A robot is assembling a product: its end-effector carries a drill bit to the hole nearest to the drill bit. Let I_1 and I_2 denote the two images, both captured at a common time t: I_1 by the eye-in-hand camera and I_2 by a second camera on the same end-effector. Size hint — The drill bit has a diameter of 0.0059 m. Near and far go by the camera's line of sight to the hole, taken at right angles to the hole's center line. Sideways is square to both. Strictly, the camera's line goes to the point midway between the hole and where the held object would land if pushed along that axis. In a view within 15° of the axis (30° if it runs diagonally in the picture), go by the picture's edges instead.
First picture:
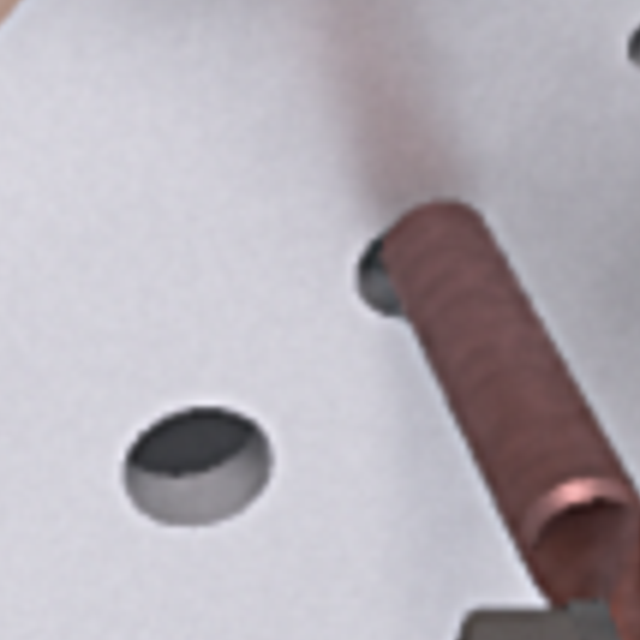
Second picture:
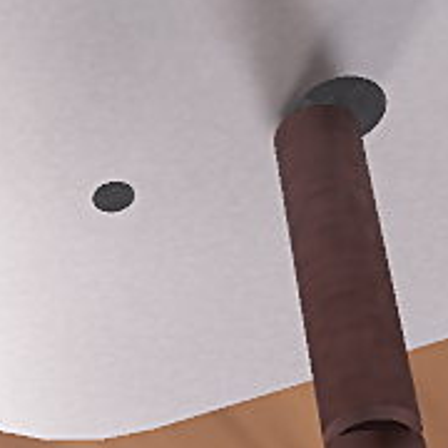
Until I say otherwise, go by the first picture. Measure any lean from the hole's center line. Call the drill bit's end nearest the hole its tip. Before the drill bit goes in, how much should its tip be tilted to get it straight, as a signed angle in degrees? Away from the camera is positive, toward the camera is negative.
-2°

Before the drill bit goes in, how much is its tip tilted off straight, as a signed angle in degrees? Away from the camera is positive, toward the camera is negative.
+2°

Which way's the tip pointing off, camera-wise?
Away from the camera.

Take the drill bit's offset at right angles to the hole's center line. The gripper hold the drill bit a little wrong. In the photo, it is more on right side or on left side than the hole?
Right side

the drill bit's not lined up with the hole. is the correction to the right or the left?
to the left

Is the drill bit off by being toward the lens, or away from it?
Toward the lens, 1.3 mm.

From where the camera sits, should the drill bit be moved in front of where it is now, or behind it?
behind

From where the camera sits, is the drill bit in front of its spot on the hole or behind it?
in front
